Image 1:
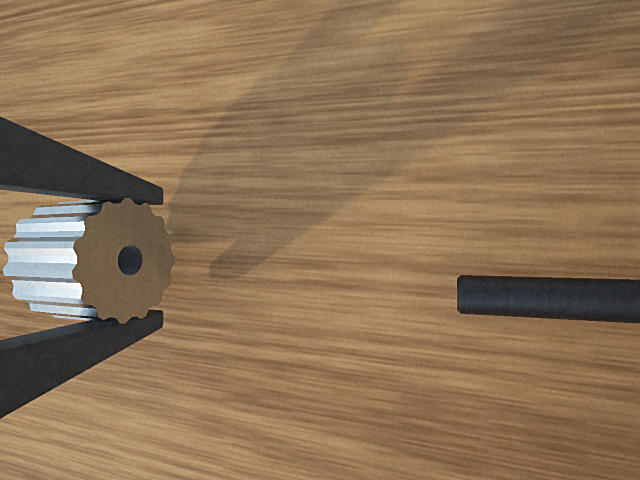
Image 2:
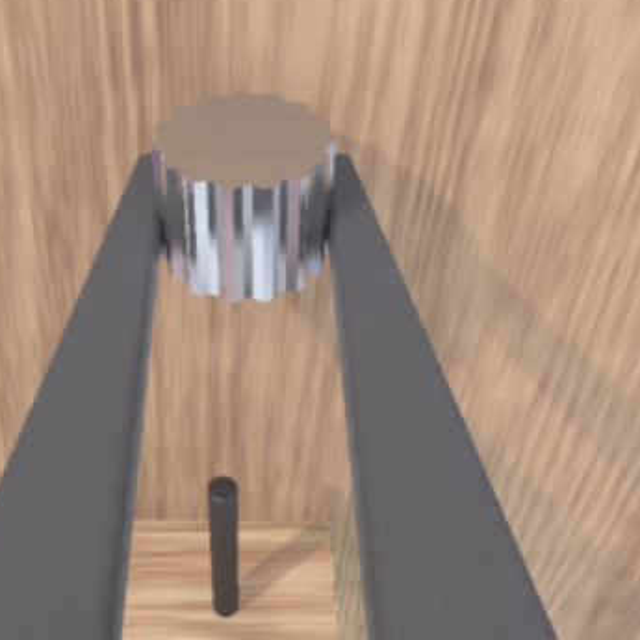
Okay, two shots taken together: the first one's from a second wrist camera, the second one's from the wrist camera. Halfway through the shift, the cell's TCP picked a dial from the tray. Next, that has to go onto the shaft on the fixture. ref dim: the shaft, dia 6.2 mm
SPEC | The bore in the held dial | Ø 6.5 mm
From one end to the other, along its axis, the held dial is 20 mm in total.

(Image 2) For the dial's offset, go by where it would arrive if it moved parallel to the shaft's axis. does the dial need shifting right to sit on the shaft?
no
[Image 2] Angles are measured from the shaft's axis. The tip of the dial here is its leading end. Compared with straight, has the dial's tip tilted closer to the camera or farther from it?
Closer to the camera.
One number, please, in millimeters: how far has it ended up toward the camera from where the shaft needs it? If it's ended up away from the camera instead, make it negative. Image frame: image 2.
-0.9 mm
